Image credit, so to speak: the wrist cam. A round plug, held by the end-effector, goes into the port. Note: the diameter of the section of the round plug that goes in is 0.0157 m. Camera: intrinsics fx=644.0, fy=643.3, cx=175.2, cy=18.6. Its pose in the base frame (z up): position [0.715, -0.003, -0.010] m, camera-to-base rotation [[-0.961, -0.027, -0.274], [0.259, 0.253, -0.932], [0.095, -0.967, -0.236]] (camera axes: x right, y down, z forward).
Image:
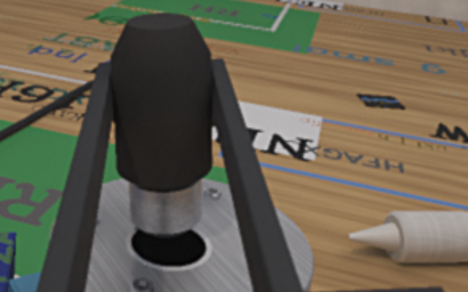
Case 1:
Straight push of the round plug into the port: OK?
No. Swing the round plug's top 7 degrees right, pivoting on its tip. Shift the round plug 0.9 mm right and 4.8 mm toward the camera. Then slide it straight in.

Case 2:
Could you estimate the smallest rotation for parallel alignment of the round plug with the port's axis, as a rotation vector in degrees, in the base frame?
[-1, -7, 0]

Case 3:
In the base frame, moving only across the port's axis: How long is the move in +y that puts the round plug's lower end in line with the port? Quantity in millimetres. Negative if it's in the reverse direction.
4.8

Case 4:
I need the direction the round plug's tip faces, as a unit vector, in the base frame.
[-0.12, 0.02, -0.99]
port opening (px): (168, 244)
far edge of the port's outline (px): (170, 223)
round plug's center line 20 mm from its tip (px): (163, 138)
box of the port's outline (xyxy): [130, 223, 206, 267]
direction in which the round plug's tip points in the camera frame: [0.03, 0.97, 0.24]
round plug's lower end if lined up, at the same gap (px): (169, 236)
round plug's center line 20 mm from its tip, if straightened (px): (175, 138)
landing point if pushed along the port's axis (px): (165, 231)
